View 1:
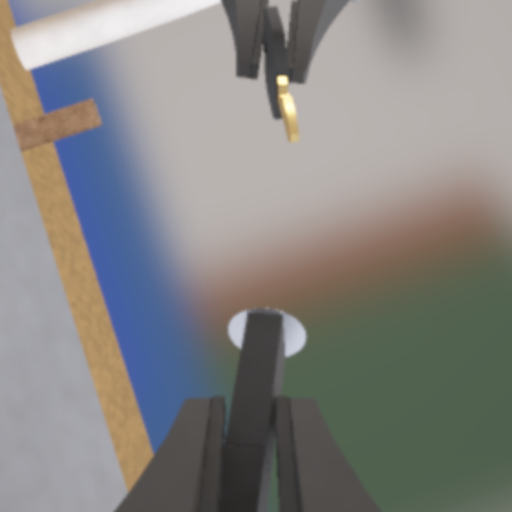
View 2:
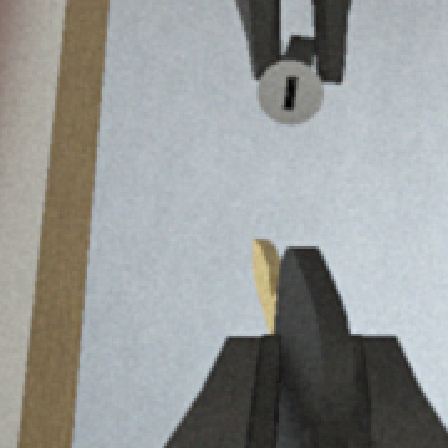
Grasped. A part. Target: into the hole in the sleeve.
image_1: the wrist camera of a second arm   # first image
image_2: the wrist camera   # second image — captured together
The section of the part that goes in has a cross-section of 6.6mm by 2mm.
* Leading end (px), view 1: (294, 137)
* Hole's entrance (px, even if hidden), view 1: (266, 334)
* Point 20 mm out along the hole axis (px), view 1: (279, 246)
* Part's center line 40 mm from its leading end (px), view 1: (272, 53)
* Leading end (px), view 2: (260, 246)
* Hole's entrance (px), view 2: (290, 93)
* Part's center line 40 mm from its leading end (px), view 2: (315, 421)
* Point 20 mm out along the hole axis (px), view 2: (282, 120)
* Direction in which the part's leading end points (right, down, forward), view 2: [-0.19, -0.25, 0.95]
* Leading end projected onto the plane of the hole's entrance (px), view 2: (291, 125)
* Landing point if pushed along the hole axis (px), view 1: (262, 357)
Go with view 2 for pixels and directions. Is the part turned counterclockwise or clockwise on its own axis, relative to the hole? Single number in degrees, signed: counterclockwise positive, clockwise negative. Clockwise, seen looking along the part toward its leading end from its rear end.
3
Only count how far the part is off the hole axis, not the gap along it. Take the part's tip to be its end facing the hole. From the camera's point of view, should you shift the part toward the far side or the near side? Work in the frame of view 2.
The near side
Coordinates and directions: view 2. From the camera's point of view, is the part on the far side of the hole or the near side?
The far side
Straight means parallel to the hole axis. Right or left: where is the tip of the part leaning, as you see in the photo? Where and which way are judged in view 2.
left
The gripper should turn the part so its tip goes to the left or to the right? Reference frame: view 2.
So the tip goes to the right.
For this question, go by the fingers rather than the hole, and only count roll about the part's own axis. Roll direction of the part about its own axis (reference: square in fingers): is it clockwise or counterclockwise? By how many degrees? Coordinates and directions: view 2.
Clockwise, 6 degrees
